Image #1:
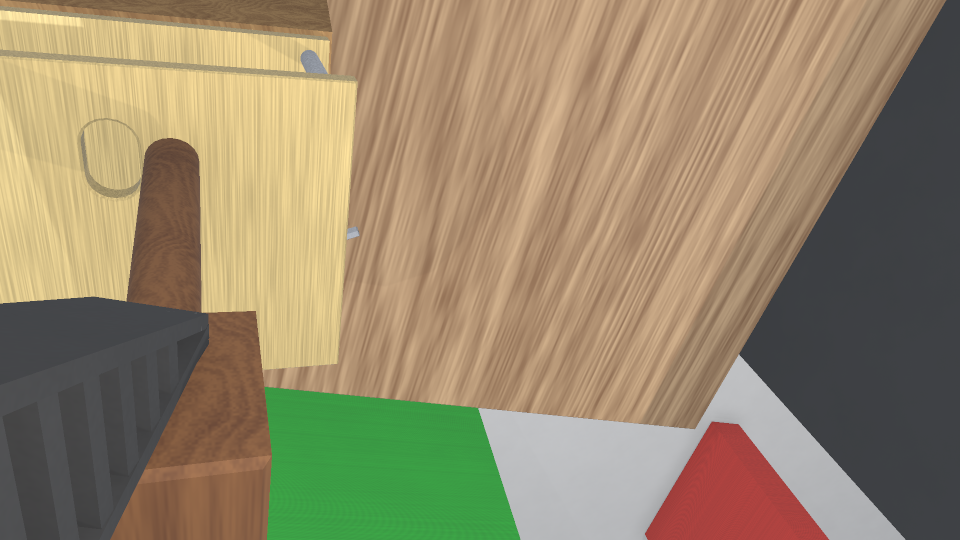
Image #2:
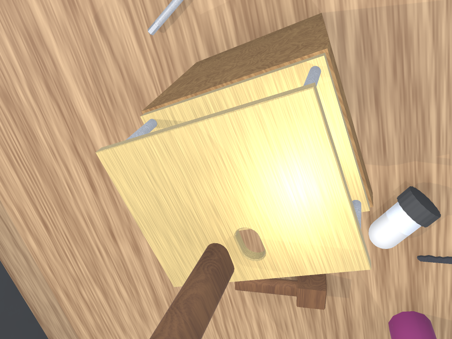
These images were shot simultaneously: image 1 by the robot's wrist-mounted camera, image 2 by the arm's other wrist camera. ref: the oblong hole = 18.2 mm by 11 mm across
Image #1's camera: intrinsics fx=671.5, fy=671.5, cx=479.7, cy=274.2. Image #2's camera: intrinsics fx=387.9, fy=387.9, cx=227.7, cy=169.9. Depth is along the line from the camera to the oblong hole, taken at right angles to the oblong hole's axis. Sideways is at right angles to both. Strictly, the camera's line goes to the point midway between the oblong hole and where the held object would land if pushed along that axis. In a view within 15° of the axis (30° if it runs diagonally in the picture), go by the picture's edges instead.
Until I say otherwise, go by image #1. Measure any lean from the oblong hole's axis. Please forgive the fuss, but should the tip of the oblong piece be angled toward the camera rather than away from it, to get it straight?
No
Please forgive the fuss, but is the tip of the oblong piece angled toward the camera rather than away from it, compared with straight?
Yes
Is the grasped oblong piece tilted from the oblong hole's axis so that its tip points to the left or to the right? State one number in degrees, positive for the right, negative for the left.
-1
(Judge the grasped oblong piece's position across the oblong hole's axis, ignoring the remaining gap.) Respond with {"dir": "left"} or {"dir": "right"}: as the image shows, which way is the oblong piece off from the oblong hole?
{"dir": "right"}
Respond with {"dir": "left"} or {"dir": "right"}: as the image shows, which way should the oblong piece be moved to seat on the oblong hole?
{"dir": "left"}
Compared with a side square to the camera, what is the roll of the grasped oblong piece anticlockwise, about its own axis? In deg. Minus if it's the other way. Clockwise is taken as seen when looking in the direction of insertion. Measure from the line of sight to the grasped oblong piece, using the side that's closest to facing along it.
4
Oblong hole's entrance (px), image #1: (111, 161)
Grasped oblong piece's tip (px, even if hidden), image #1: (172, 175)
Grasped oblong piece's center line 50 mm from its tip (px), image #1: (165, 318)
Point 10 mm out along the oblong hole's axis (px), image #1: (106, 178)
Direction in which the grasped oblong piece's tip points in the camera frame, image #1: [-0.32, -0.57, 0.75]
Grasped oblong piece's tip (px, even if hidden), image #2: (220, 259)
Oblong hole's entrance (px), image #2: (250, 244)
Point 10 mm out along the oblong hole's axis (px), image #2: (244, 259)
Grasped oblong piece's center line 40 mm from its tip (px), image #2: (183, 327)
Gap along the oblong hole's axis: 0.008 m
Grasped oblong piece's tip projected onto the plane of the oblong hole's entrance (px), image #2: (225, 248)
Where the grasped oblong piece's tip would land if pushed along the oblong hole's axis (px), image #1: (174, 162)
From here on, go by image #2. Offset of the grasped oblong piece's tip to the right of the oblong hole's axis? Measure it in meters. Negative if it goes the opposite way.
-0.010
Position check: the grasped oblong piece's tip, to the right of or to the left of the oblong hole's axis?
Left
